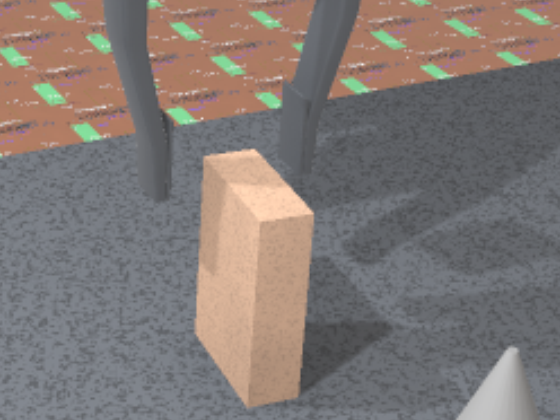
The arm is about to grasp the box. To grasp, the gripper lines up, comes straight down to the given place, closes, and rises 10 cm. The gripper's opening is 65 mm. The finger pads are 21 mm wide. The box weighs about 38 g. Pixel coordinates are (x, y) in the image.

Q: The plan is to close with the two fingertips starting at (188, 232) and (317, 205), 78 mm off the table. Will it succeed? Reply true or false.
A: true
